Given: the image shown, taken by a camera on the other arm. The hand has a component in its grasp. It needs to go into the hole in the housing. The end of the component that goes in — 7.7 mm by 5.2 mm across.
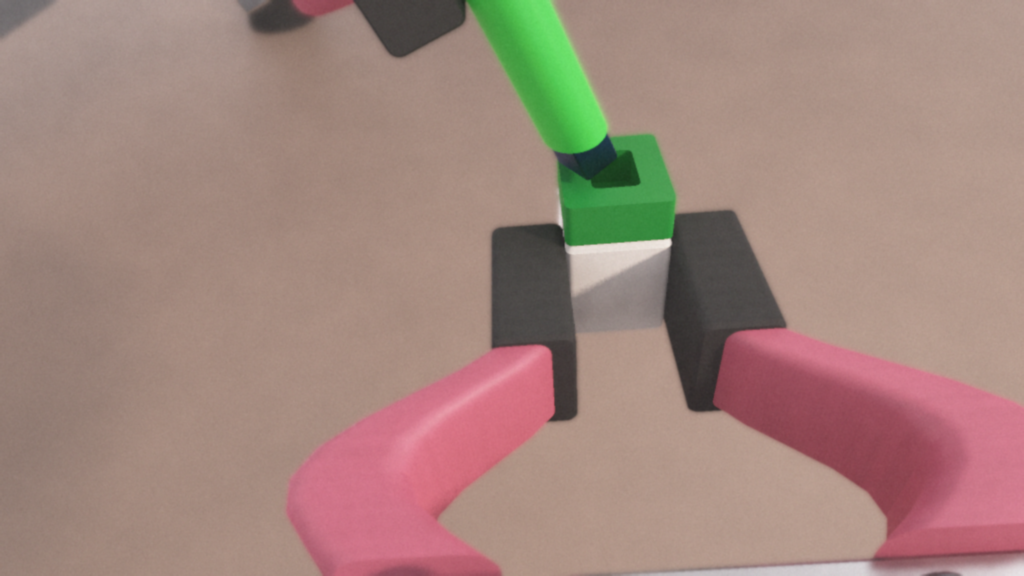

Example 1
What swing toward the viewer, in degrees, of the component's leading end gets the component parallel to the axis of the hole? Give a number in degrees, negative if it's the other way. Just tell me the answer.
5
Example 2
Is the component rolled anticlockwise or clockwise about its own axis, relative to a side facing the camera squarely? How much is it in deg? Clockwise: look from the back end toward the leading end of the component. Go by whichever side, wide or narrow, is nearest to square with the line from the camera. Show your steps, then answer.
Across its leading end, its midline runs from (572, 172) to (603, 147)
Square to the camera, that would run from (570, 169) to (606, 150)
So it's rolled about 19° anticlockwise
=> 19° anticlockwise
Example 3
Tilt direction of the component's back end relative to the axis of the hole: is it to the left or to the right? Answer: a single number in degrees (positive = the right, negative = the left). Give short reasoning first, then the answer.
Leading end at (587, 159)
20 mm back along its center line: (520, 26)
If it were straight, that would be at (588, 4)
The difference has a component of 67.0 px to the left
At about 8.98 px/mm, that's 67.0 / 8.98 = 7.5 mm
Its back end leans asin(7.5 / 20) = 22° that way, so its leading end points to the right
=> -22
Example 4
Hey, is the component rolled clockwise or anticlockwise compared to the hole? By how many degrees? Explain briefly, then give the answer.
Across its leading end, its midline runs from (572, 172) to (603, 147)
Matched to the hole, that would run from (569, 167) to (606, 151)
So it's rolled about 27° anticlockwise
=> 27° anticlockwise
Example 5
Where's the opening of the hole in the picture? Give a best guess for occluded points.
(612, 168)
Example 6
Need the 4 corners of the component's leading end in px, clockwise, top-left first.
(558, 162), (587, 139), (619, 157), (588, 182)
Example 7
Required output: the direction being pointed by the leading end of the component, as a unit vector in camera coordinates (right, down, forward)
[0.45, 0.63, 0.64]
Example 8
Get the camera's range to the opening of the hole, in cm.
9.0 cm
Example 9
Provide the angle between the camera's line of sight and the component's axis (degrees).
56
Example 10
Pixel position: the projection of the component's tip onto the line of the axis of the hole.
(612, 158)
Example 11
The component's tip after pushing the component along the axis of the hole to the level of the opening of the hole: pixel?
(587, 169)
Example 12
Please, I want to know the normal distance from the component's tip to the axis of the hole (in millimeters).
3.2
